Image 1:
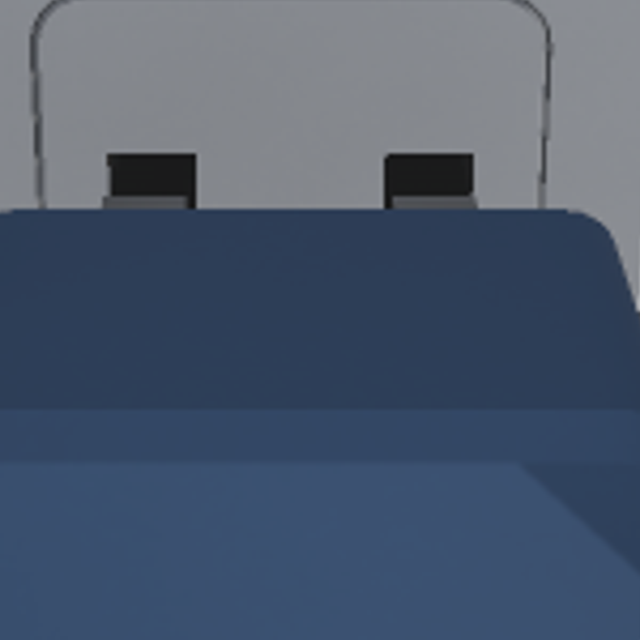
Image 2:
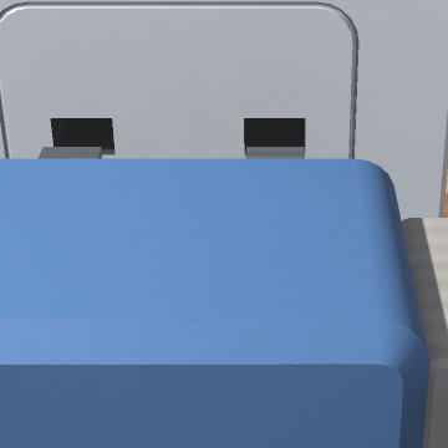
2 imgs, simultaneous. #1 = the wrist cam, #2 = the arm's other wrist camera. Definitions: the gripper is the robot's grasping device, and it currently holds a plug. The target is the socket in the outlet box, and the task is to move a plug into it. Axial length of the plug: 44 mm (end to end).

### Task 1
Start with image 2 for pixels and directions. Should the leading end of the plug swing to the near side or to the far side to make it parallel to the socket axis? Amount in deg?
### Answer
0 degrees
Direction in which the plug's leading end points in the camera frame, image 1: [0.00, -0.36, 0.93]
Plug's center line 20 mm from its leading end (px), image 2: (155, 262)
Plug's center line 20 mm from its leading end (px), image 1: (289, 353)
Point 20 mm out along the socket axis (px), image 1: (290, 306)
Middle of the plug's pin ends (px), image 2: (175, 160)
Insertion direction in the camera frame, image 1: [0.00, -0.35, 0.94]
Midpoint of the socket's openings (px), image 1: (290, 181)
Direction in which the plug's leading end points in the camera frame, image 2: [0.00, -0.46, 0.89]
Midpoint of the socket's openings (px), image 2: (178, 136)
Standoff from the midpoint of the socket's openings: 6 mm
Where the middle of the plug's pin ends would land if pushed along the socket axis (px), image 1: (289, 182)
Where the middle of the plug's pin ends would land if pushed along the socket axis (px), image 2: (179, 136)
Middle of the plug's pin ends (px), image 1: (289, 215)
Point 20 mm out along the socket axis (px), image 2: (161, 229)
